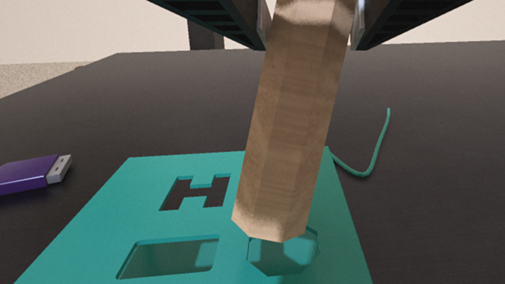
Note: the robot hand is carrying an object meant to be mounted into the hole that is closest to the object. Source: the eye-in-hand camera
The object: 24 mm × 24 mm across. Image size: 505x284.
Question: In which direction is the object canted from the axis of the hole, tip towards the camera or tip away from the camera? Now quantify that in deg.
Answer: 7.1° towards
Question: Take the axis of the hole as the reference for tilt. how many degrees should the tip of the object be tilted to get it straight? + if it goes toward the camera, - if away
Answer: -7.1°
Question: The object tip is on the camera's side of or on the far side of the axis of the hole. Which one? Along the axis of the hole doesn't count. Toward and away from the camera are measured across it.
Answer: Far side
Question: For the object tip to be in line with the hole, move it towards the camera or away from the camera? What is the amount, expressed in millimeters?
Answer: 2 mm towards
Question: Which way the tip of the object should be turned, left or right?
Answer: It should be turned to the right.
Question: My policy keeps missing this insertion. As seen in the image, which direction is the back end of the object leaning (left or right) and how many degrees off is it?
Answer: Right, 14.1 degrees
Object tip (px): (269, 217)
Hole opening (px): (283, 245)
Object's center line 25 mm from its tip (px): (285, 147)
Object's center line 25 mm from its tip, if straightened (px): (266, 150)
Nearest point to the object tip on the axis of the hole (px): (282, 219)
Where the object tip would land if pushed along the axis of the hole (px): (271, 242)
